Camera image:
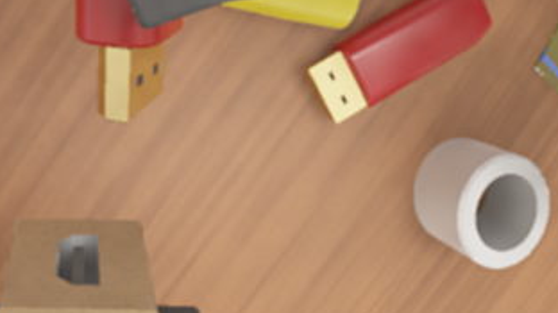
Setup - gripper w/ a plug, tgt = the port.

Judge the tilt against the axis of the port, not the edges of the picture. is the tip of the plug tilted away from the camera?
yes
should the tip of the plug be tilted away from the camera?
no
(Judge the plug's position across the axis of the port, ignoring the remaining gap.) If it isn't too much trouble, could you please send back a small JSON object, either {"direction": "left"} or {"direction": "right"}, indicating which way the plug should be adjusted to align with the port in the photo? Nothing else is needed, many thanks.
{"direction": "left"}
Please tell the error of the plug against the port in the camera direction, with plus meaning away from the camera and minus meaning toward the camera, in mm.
+9 mm
